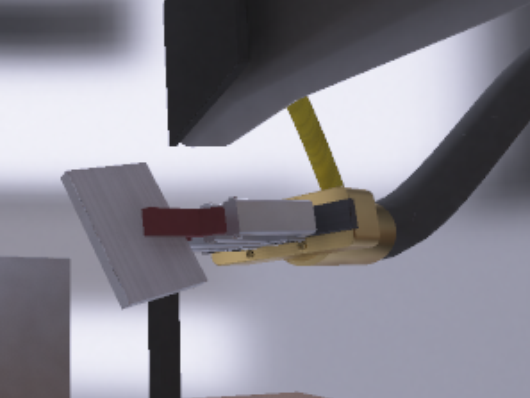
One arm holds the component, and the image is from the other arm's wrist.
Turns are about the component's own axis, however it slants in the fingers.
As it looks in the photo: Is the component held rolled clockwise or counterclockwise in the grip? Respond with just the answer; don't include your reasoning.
Counterclockwise
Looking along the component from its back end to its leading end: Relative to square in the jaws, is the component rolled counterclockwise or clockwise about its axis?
Clockwise
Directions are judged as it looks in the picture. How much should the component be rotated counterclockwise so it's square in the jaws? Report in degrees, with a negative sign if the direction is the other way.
-18
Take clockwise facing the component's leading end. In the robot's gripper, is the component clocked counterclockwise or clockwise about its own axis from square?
Counterclockwise
